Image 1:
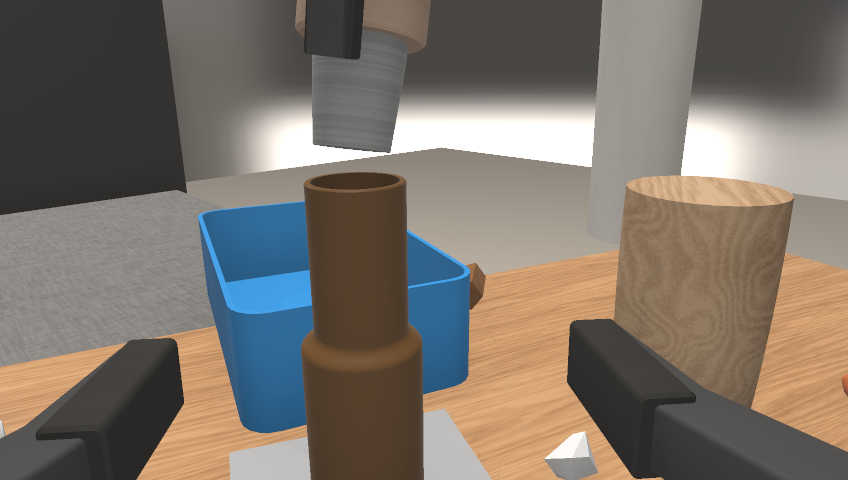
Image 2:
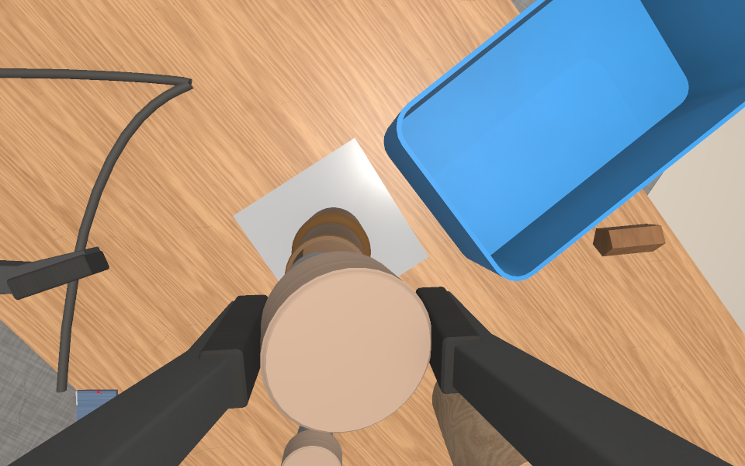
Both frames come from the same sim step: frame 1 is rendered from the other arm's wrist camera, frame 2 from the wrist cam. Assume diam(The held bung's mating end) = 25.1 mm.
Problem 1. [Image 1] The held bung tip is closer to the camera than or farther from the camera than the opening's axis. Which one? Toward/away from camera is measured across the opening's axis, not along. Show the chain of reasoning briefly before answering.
Image 1: tip at (351, 148), opening at (355, 180)
Image 2: tip at (319, 285), opening at (328, 277)
Let g be the gap along the axis, d the offset away from image 1's camera, and s the offset to the right in image 1
s ≈ -0.6 mm
In image 1 it looks 8.8 mm out along the axis: 0.98 g + 0.19 d = 8.8
In image 2 it looks -2.3 mm across the axis (right is positive): 0.87 d + 0.48 s = -2.3
Solving: g = 9.4 mm, d = -2.3 mm
Answer: closer
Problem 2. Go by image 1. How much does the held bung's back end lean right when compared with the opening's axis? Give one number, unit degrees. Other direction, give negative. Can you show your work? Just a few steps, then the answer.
Tip at (351, 148)
30 mm back along its center line: (361, 36)
If it were straight, that would be at (346, 32)
The difference has a component of 14.8 px right
At about 3.8 px/mm, that's 14.8 / 3.8 = 3.9 mm
Its back end leans asin(3.9 / 30) = 7° that way, so its tip points left
Answer: 7
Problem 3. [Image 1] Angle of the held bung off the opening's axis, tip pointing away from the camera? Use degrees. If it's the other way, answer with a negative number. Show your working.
If it were straight, the held bung would be seen about 82° from end-on
It's seen about 92° from end-on
Its back end leans 92 - 82 = 10° farther from the camera, so its tip points closer to the camera
Answer: -10
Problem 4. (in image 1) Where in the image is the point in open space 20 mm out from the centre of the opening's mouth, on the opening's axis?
(352, 108)
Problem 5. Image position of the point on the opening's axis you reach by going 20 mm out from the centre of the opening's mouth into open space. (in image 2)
(326, 293)
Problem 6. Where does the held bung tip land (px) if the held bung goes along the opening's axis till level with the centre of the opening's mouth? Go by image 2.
(321, 278)
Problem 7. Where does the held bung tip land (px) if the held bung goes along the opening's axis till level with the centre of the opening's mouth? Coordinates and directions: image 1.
(353, 182)
